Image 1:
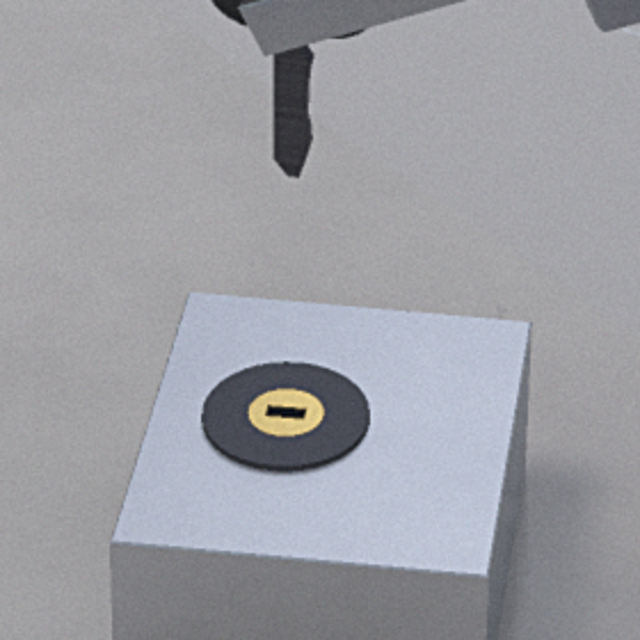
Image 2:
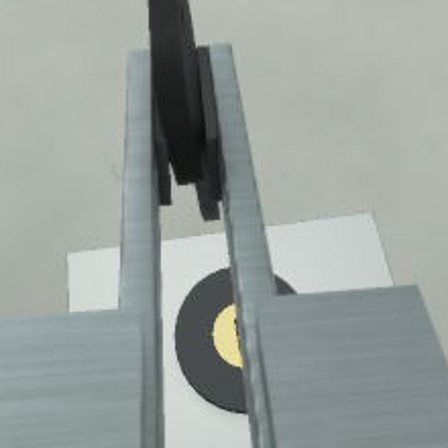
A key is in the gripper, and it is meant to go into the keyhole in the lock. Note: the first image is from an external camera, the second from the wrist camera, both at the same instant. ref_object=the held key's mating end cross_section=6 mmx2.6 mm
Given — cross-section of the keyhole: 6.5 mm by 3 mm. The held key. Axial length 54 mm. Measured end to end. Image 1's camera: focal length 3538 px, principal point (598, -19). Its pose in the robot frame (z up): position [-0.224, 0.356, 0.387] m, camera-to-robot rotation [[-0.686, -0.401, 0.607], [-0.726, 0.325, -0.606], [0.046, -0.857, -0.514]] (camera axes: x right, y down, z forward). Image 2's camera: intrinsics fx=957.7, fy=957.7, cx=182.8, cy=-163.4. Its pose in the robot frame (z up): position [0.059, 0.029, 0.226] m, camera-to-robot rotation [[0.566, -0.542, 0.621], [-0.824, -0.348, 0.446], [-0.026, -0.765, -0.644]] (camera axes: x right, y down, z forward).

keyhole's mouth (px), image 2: (244, 334)
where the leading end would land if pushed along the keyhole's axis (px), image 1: (294, 438)
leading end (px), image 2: (211, 215)
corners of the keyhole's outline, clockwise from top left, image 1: (267, 405), (307, 408), (304, 420), (264, 416)
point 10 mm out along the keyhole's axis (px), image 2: (245, 311)
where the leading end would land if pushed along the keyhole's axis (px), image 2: (213, 351)
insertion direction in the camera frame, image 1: [-0.05, 0.86, 0.51]
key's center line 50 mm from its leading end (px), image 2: (167, 19)
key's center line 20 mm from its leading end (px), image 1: (294, 69)

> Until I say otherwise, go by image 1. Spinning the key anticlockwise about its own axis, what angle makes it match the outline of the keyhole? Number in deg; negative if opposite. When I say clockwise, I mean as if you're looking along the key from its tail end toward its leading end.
4

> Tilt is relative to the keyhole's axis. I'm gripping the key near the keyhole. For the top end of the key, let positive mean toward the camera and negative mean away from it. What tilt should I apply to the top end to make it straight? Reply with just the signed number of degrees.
-6

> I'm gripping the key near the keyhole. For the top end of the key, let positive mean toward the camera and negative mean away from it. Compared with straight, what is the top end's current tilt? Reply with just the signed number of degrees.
6
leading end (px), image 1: (294, 172)
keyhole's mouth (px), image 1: (286, 412)

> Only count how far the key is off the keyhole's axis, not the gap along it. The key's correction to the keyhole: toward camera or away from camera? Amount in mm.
Away from camera, 7 mm.

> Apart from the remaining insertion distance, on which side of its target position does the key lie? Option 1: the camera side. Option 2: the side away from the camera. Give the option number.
1

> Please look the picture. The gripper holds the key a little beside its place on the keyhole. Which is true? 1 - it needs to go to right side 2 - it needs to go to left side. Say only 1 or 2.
2

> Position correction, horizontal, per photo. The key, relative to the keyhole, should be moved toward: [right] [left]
Left
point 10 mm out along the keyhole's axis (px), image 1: (286, 362)

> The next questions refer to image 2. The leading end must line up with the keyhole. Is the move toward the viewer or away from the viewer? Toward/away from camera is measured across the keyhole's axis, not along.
away
